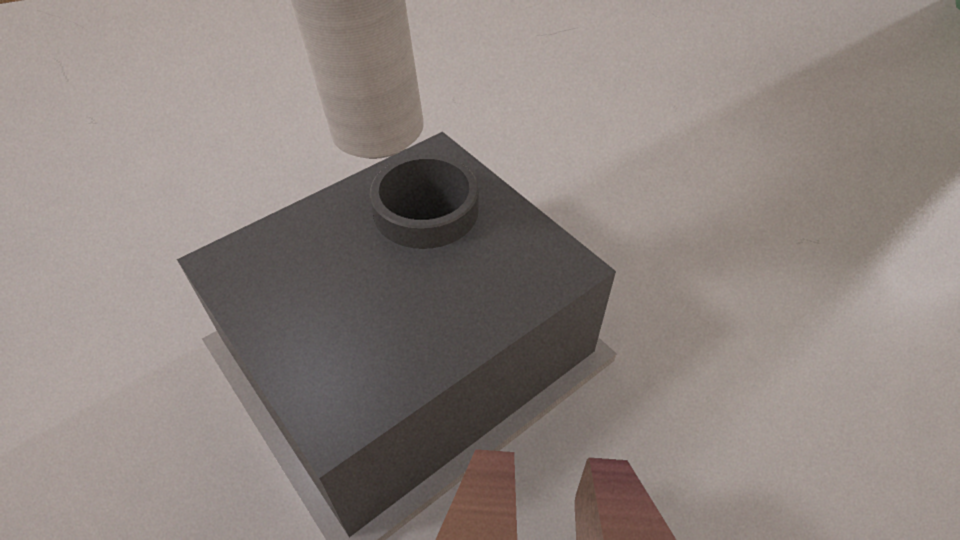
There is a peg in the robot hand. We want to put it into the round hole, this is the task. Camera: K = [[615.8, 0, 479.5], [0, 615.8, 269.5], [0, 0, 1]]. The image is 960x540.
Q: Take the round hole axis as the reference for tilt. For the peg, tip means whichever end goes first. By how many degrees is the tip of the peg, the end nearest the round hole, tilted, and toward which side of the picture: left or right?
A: 3° to the right
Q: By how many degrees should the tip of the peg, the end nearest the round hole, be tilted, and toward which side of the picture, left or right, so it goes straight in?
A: 3° to the left
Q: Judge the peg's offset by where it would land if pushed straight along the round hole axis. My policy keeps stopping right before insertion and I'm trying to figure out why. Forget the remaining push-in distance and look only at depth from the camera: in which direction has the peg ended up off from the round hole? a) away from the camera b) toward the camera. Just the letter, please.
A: b
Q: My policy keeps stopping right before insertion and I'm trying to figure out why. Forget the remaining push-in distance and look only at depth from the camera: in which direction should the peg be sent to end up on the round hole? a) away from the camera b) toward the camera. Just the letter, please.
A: a
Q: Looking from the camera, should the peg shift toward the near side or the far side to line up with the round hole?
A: Far side
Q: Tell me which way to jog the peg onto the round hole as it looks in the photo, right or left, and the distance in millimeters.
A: Right, 8 millimeters
